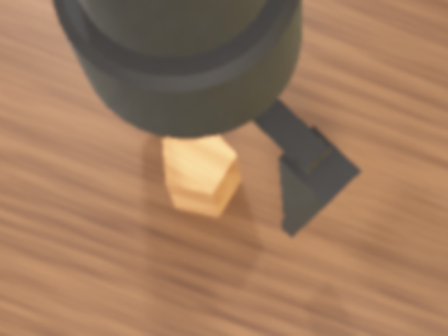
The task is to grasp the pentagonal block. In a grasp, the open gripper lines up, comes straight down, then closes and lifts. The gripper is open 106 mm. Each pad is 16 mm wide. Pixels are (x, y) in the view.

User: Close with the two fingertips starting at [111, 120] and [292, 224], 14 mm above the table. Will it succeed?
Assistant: Yes.
